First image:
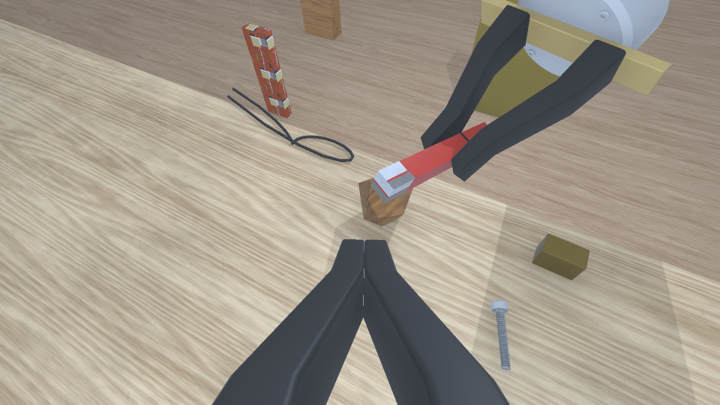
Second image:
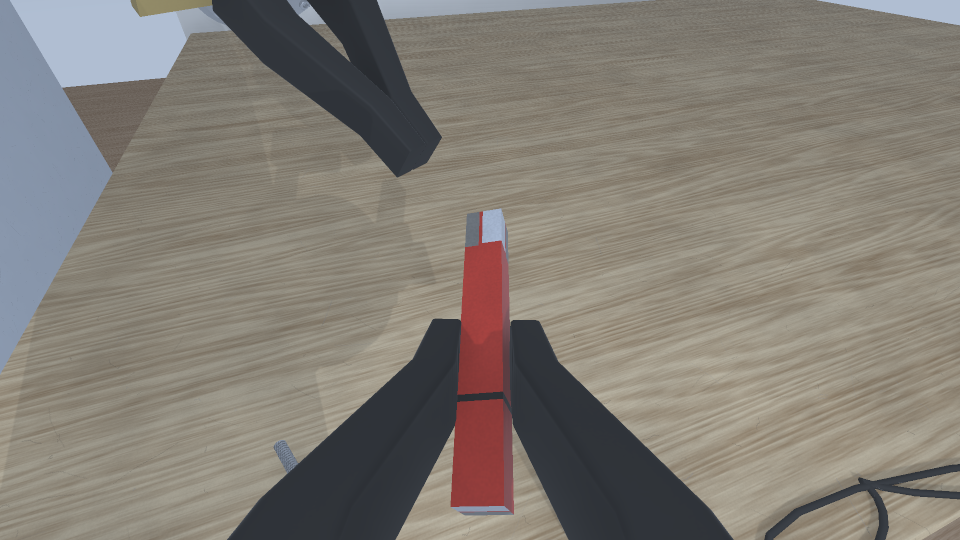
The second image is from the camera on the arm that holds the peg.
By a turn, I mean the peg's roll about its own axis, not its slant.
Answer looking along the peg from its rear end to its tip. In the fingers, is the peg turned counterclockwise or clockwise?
Counterclockwise
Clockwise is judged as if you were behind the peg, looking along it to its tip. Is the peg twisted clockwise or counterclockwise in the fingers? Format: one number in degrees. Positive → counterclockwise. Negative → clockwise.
13
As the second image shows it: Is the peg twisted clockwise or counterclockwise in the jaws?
Counterclockwise
